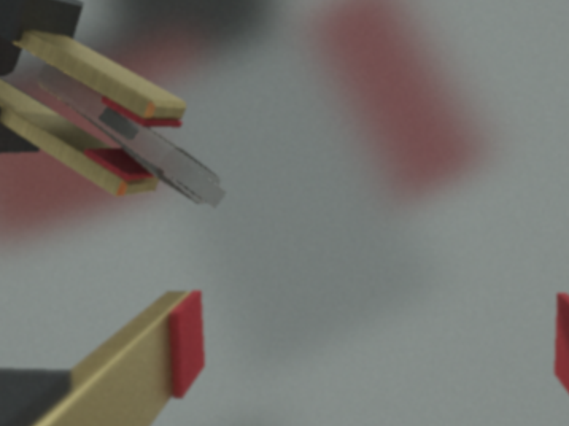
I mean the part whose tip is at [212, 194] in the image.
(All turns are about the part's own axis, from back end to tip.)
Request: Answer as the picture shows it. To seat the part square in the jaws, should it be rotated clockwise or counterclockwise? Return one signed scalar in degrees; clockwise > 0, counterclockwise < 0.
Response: -22
